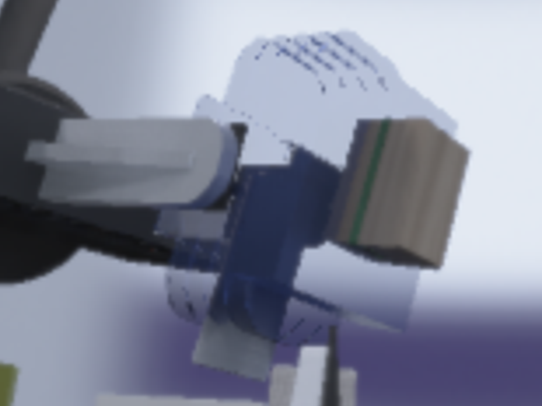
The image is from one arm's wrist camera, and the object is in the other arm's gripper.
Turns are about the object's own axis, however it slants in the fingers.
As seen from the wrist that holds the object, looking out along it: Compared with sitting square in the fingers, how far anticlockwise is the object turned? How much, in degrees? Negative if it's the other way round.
3.4

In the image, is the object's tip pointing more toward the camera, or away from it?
Toward
